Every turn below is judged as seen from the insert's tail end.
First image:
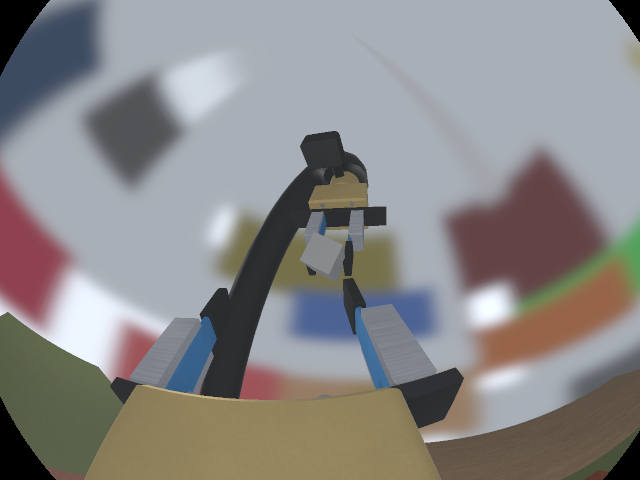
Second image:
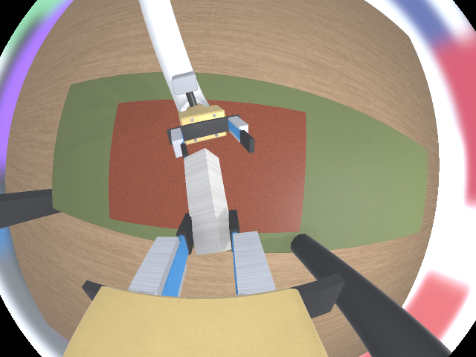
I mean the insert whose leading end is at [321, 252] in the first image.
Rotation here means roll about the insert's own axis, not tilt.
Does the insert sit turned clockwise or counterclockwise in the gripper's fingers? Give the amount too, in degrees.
counterclockwise, 24 degrees
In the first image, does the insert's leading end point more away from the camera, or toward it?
toward
